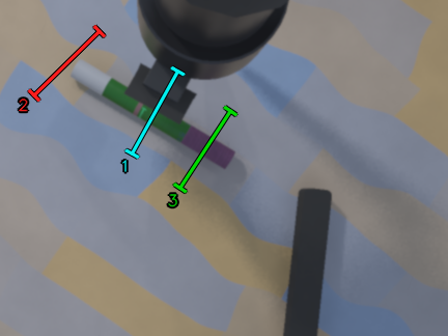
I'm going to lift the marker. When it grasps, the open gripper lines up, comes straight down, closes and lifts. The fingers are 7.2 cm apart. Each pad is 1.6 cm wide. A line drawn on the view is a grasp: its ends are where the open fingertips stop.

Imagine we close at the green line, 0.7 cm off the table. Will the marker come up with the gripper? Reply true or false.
true
